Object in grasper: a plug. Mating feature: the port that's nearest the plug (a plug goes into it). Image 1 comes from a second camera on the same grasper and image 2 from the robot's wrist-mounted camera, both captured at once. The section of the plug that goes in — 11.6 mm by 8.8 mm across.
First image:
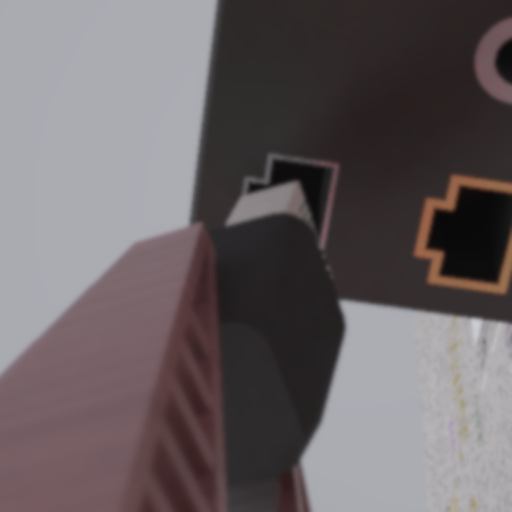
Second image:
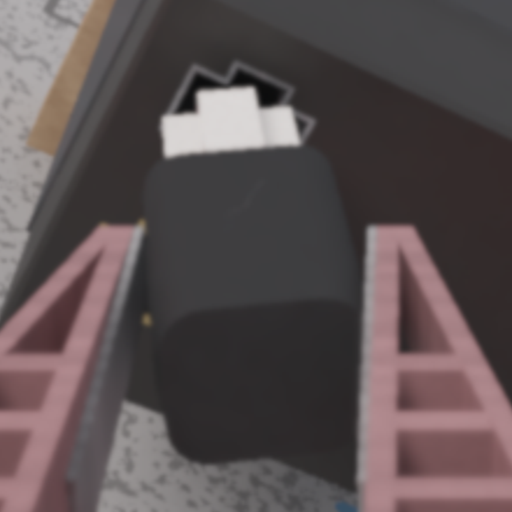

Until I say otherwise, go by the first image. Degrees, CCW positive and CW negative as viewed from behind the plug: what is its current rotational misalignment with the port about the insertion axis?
28°
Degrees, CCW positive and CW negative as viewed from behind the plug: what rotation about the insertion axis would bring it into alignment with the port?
-28°
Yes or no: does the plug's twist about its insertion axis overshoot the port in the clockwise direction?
No
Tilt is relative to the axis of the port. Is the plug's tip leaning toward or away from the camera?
It's leaning away from the camera.
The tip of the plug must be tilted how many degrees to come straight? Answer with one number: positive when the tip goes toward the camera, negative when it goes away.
+8°
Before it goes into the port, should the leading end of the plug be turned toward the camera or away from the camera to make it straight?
toward
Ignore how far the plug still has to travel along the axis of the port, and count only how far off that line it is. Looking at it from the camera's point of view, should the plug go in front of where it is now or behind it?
front
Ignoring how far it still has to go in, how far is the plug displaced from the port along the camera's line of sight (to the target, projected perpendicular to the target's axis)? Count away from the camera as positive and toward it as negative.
+0.6 mm
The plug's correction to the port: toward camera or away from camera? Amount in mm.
Toward camera, 0.6 mm.
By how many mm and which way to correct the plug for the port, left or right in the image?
0.7 mm right
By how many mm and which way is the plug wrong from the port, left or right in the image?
0.7 mm left
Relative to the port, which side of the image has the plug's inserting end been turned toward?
Right
